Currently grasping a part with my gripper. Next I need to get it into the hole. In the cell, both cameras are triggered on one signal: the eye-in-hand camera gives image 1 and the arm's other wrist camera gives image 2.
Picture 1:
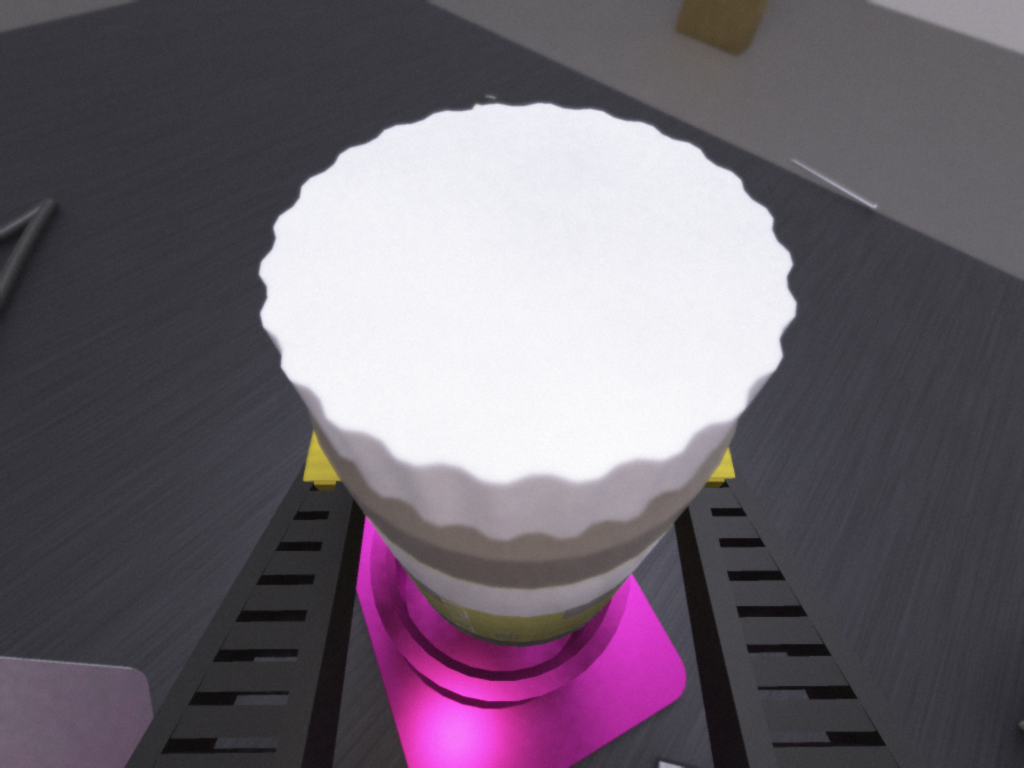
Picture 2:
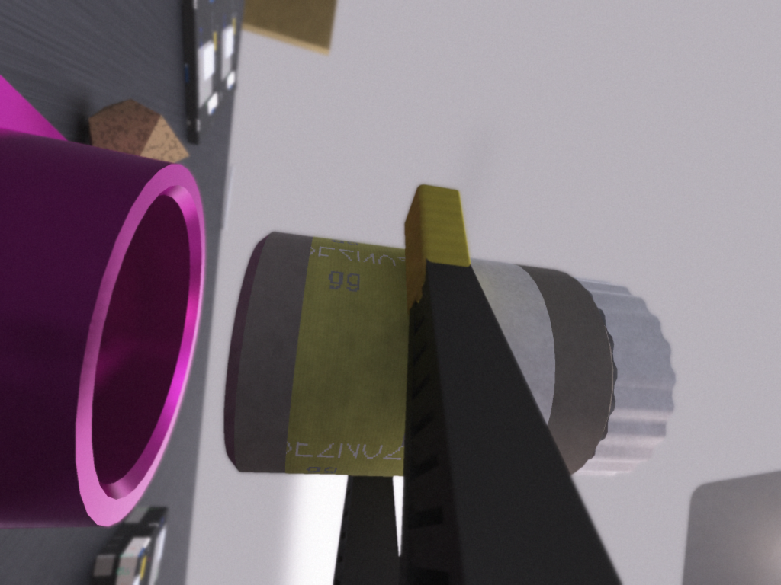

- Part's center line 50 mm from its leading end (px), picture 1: x=521, y=400
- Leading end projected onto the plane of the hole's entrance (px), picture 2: x=166, y=336
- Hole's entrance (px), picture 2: x=164, y=333

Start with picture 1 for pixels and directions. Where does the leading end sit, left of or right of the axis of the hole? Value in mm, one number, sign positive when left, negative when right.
-1.7

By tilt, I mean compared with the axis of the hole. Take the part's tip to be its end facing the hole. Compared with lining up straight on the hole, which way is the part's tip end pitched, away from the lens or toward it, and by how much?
Away from the lens, 3°

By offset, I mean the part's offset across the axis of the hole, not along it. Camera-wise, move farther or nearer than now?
Nearer
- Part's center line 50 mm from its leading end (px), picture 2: x=488, y=364
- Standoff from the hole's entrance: 15.0 mm
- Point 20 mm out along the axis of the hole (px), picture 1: x=510, y=518
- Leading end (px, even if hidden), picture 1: x=517, y=526

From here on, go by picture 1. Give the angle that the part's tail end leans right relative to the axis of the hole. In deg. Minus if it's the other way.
-5

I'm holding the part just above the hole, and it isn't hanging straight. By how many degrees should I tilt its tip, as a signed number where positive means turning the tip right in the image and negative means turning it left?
-5°
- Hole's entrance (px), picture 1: x=503, y=548
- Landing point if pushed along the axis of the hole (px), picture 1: x=510, y=548
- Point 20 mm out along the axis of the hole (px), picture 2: x=278, y=344
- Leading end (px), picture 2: x=251, y=345
